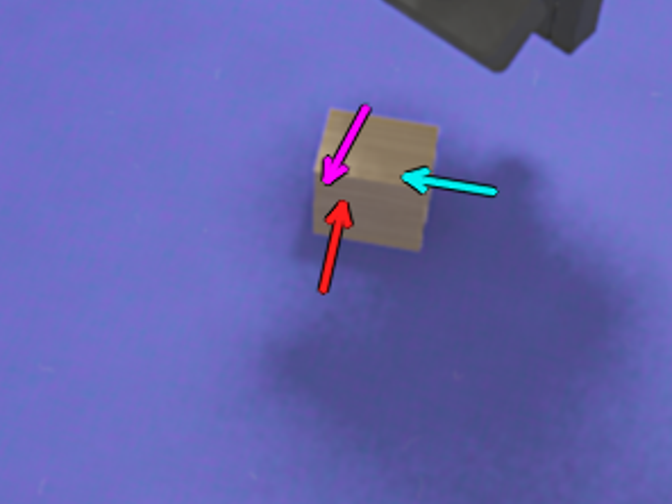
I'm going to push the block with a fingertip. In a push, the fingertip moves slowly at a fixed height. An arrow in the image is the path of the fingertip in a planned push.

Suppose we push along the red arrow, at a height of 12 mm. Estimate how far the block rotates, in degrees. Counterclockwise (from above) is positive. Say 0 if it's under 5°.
-30
